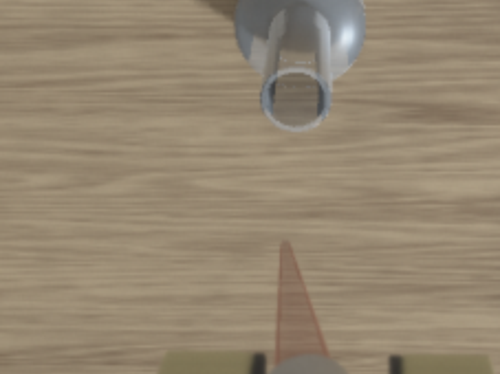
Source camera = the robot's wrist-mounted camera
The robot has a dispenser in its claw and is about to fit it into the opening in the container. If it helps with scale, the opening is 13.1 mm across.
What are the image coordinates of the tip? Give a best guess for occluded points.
(285, 245)

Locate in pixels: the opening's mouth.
(295, 99)

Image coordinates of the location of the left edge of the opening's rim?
(266, 98)

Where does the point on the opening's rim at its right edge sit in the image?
(325, 101)

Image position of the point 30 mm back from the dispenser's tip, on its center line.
(298, 335)

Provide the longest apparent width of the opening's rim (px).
59 px

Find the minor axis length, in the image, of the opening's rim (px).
54 px

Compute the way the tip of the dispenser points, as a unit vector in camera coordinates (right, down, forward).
[-0.13, -0.27, 0.95]

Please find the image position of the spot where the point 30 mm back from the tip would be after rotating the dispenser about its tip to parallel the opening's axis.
(278, 360)

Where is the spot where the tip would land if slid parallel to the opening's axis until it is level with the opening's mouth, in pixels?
(295, 81)

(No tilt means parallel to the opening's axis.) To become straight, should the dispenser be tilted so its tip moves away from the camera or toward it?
It should be tilted so its tip moves toward the camera.

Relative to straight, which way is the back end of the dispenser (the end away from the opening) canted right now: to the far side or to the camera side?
Camera side

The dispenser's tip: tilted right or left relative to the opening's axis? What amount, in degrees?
Left, 5°

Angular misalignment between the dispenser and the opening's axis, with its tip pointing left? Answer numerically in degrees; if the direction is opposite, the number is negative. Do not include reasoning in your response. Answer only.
5

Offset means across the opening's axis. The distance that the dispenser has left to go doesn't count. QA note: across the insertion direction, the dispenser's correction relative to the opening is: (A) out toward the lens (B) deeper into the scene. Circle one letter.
B

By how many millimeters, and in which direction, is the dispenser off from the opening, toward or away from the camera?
4.5 mm toward the camera
